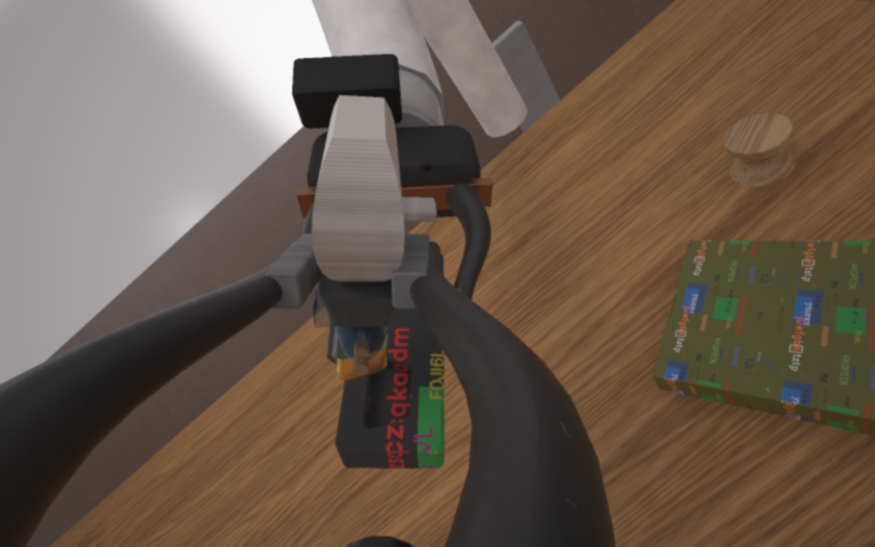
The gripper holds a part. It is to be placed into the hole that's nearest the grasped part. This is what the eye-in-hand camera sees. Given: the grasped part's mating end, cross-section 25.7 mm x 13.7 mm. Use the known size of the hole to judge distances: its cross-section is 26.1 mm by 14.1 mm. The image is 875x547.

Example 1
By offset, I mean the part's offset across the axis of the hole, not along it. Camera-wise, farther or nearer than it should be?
Farther
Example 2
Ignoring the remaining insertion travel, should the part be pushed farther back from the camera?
No.
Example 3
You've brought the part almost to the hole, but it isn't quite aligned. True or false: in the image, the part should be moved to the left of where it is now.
False
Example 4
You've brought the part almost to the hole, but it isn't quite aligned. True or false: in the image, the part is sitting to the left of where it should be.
True
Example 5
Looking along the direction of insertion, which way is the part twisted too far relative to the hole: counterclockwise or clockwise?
counterclockwise
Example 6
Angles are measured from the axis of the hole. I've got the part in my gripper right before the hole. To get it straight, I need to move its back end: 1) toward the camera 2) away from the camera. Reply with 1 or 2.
1
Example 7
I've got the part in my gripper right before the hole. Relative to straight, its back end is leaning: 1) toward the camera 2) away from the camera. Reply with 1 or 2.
2
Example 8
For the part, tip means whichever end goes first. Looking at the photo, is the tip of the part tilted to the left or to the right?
To the left.
